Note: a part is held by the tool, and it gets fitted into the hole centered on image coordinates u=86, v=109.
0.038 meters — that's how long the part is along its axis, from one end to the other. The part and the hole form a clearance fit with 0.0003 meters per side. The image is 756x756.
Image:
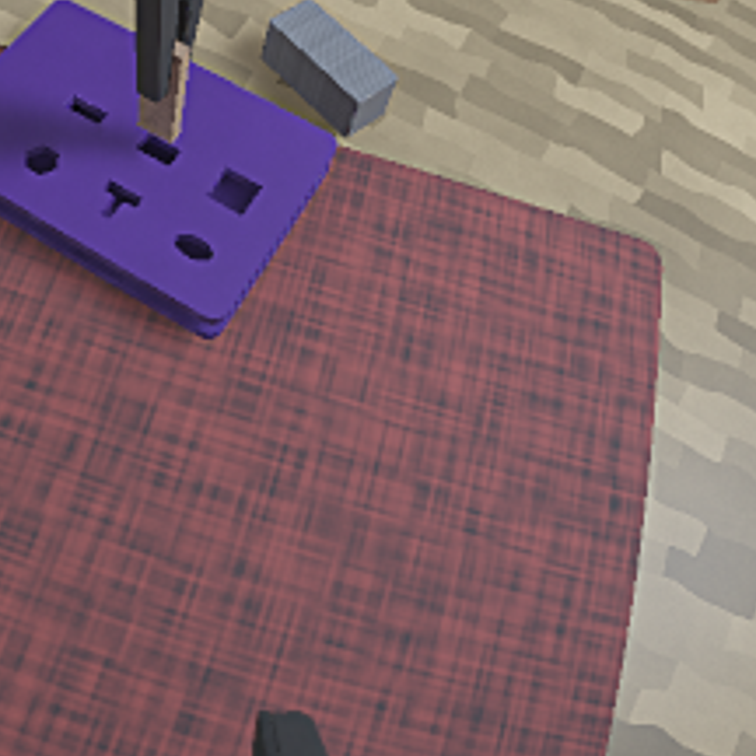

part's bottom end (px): (158, 129)
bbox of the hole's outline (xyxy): [64, 95, 107, 124]
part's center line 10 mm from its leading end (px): (160, 108)
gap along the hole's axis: 7 mm
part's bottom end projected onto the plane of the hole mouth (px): (156, 143)

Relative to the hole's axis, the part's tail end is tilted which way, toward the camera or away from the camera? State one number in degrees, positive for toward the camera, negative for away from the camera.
1

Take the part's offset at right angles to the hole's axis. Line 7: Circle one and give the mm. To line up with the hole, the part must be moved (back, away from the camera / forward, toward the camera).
Back, away from the camera, 11 mm

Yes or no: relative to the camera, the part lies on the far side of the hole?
No

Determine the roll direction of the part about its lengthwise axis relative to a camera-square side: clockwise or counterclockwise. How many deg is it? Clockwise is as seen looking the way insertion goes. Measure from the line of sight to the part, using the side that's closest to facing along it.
clockwise, 27 degrees
